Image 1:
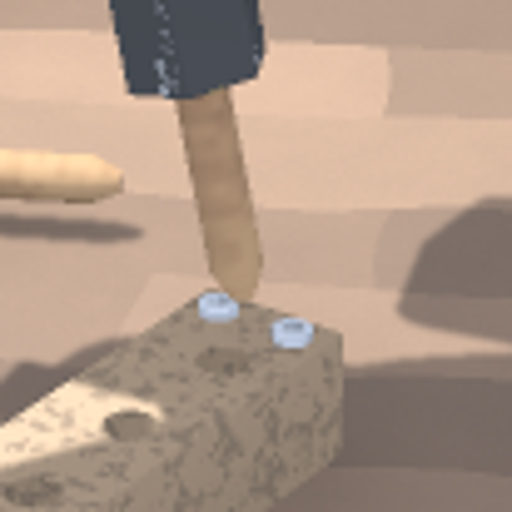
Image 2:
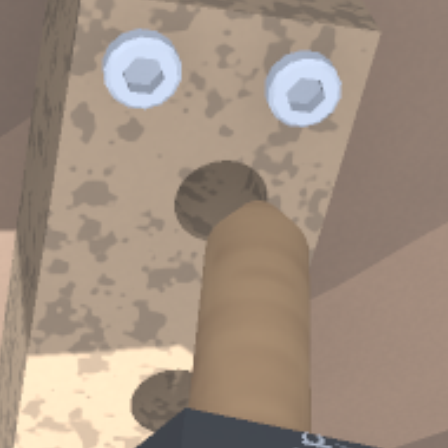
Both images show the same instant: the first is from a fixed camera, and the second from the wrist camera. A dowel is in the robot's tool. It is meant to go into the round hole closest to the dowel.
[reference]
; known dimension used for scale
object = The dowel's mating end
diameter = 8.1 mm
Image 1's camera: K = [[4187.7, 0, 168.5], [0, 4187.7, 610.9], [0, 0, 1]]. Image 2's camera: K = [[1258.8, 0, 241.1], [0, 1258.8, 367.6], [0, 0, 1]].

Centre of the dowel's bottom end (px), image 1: (242, 296)
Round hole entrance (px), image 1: (222, 361)
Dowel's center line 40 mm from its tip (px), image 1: (191, 41)
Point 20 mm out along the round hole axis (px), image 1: (224, 240)
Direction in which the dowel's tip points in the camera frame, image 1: [0.19, 0.88, 0.44]
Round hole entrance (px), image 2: (221, 202)
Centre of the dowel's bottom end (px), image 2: (258, 220)
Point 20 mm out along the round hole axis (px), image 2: (267, 343)
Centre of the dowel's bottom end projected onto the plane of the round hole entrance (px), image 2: (237, 162)
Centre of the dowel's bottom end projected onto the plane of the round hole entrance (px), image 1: (242, 351)

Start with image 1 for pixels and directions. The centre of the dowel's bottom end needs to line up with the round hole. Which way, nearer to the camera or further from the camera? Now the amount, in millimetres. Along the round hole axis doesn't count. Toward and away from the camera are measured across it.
Nearer, 3.0 mm

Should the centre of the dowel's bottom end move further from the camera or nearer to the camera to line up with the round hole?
Nearer

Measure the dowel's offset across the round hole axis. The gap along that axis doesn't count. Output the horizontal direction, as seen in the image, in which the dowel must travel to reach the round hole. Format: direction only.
left

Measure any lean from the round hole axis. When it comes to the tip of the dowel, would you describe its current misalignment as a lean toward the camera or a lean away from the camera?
Toward

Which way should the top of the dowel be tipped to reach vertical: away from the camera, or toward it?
toward

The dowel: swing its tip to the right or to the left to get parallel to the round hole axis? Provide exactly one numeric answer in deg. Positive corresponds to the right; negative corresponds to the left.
-11
